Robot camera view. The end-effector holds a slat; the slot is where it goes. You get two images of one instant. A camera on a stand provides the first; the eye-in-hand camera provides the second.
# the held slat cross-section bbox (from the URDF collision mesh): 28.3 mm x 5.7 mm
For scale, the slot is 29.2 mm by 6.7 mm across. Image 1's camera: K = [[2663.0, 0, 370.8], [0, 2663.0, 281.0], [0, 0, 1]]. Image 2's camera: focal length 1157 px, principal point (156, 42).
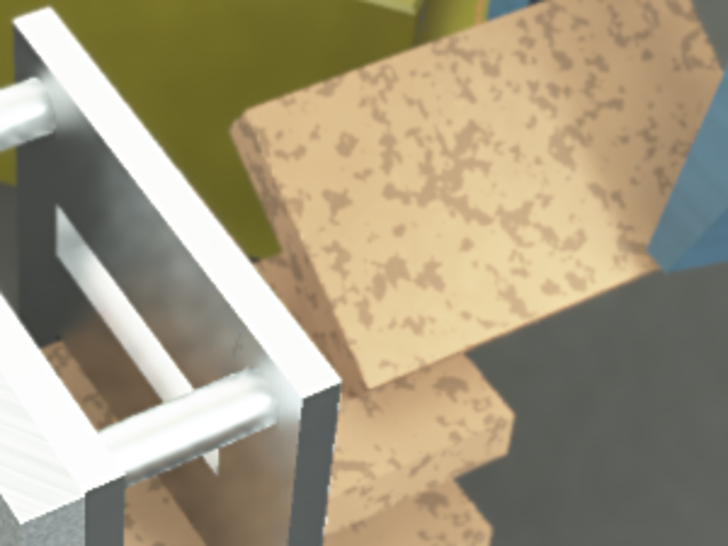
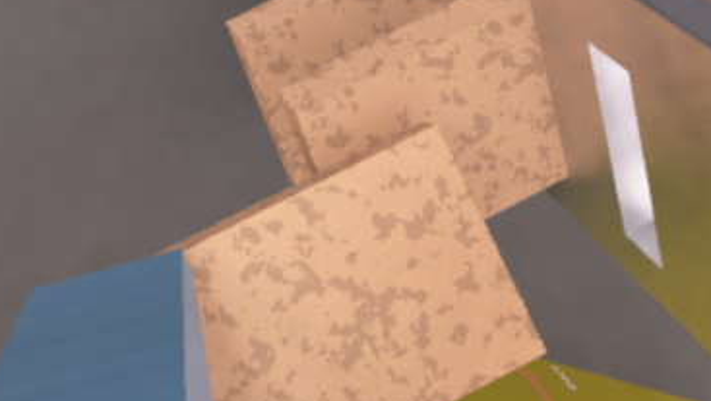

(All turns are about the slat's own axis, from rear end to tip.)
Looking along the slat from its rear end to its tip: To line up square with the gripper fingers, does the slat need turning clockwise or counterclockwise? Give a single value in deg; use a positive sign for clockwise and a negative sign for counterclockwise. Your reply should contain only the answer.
30.9

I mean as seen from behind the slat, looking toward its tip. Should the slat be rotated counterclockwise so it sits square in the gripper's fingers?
No

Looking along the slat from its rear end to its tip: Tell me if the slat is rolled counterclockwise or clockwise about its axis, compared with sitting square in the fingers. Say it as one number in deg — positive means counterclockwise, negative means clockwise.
30.9

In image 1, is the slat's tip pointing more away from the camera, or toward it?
Toward
